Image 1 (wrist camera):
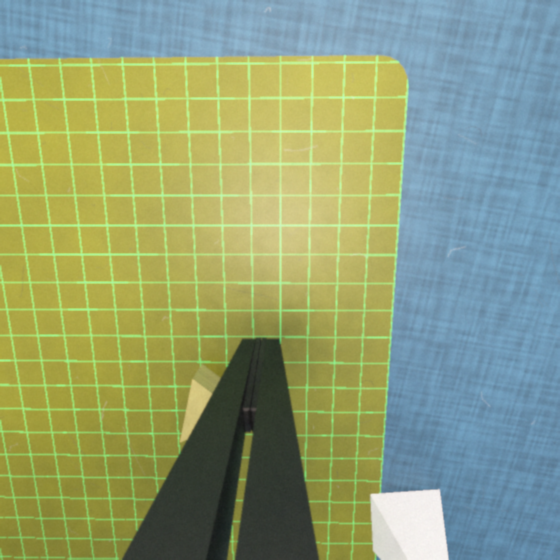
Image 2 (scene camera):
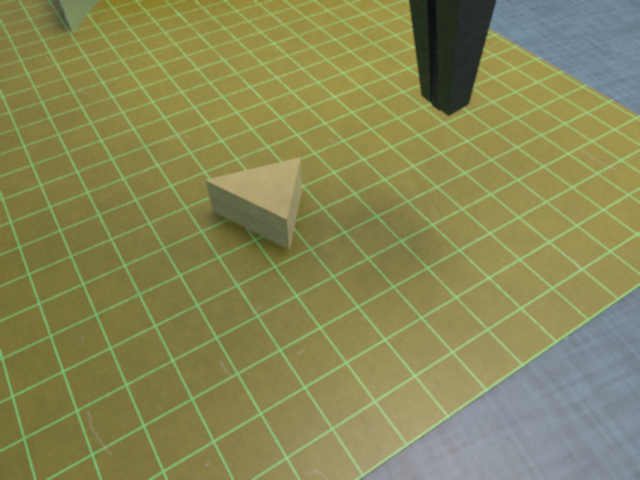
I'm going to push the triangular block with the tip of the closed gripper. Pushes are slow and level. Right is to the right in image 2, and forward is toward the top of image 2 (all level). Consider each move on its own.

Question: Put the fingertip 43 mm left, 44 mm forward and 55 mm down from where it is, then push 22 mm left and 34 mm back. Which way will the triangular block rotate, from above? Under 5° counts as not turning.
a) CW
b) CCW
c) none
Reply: a

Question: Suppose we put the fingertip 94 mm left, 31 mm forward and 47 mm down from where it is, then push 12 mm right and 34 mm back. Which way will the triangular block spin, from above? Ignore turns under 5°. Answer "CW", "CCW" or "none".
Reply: CCW

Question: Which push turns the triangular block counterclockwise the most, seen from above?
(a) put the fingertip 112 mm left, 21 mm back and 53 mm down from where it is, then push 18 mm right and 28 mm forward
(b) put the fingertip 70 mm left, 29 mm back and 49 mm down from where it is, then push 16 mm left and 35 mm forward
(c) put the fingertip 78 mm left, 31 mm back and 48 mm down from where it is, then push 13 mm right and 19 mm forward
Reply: (c)

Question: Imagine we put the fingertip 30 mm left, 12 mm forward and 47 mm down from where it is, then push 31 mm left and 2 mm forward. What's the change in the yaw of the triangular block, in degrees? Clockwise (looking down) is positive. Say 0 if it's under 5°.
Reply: -28

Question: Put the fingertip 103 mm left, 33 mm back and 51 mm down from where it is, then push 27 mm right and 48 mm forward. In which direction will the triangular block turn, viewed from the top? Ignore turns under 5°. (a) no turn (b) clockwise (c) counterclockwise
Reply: b

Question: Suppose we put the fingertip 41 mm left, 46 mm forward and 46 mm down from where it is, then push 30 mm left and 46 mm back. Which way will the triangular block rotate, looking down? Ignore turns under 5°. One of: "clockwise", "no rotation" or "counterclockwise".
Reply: clockwise

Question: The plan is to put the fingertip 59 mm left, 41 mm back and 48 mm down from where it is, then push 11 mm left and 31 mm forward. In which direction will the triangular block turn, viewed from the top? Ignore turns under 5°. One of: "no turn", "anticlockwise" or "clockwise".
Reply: anticlockwise

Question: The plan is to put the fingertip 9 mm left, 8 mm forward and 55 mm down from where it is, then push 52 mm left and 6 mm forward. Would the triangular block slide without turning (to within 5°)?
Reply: No.

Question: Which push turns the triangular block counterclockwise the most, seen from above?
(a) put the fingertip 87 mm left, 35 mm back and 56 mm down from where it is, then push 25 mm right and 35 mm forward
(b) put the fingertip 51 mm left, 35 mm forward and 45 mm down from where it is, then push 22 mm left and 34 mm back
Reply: (a)
